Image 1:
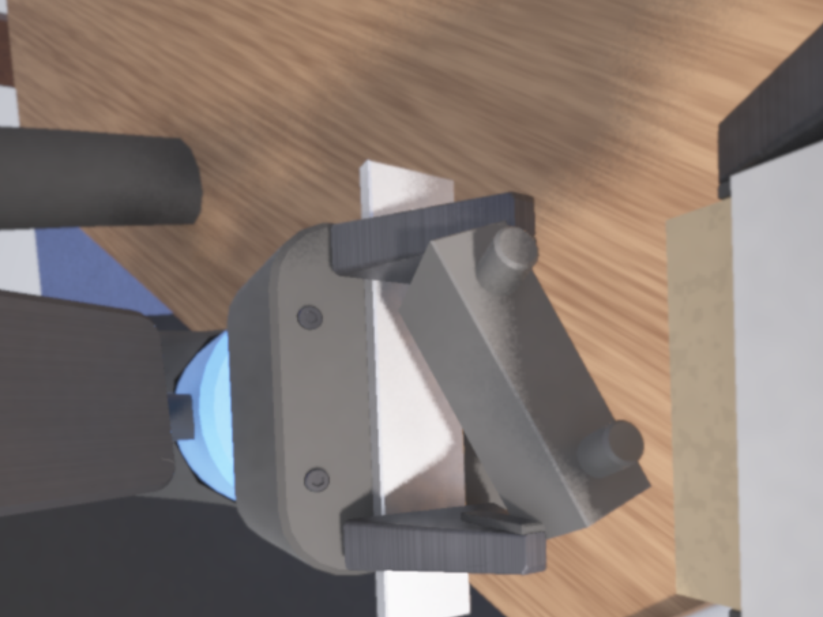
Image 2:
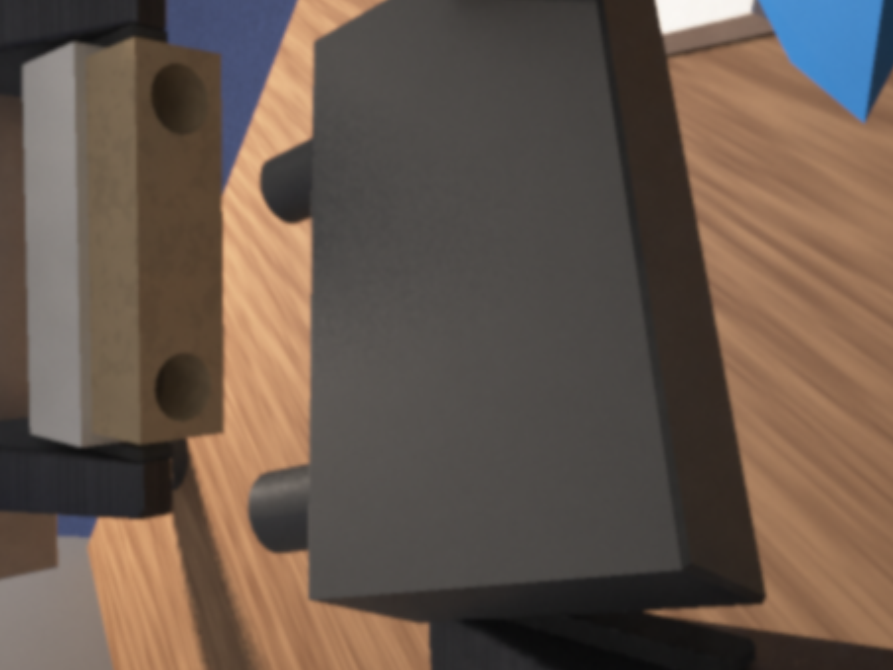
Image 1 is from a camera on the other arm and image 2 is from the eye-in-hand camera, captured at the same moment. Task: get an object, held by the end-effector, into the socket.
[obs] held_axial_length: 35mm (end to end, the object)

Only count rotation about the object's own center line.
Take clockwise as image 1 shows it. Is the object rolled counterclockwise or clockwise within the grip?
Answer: Counterclockwise

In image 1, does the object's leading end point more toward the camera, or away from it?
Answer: Toward

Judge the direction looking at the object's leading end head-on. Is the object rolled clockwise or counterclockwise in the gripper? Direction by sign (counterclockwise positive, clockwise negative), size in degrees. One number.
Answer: 23
